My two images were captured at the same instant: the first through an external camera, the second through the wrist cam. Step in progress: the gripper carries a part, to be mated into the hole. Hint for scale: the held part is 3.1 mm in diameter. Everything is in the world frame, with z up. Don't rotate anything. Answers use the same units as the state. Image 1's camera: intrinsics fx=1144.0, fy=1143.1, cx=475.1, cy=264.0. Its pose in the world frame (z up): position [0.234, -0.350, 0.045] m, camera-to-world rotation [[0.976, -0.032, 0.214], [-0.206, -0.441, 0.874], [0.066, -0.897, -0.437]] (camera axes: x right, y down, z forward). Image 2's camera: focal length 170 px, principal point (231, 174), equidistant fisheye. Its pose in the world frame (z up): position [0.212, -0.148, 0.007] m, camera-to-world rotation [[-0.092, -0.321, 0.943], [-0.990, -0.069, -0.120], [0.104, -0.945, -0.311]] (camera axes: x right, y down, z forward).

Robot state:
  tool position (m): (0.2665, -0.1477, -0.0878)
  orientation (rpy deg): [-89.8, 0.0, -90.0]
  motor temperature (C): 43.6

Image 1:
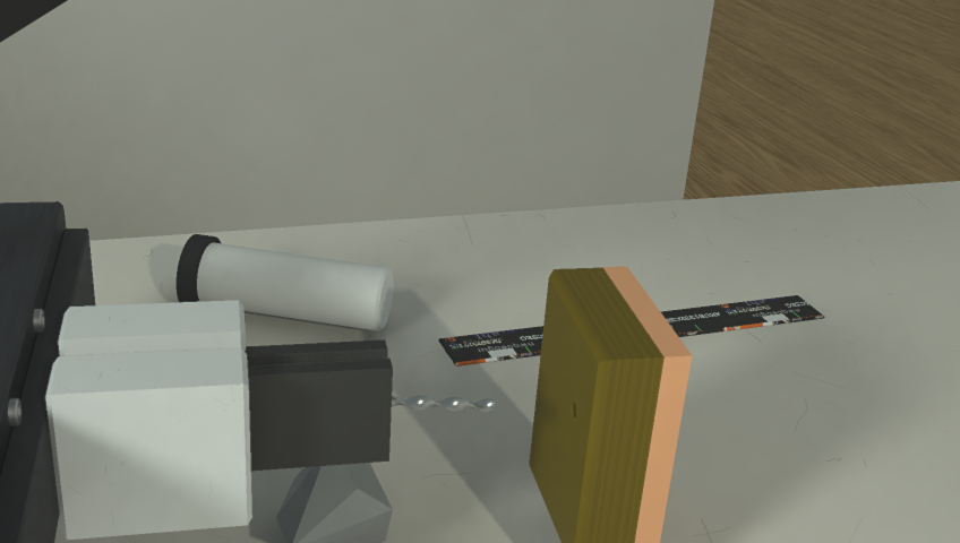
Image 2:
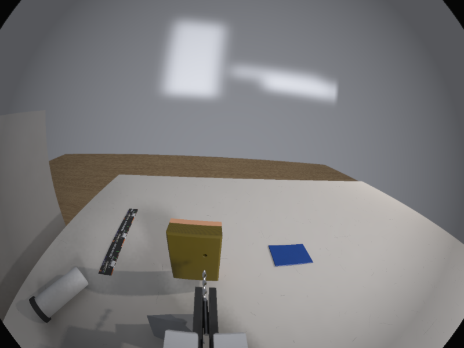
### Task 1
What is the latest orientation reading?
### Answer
[-89.8, 0.0, -90.0]
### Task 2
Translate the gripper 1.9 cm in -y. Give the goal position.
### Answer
(0.2665, -0.1667, -0.0878)
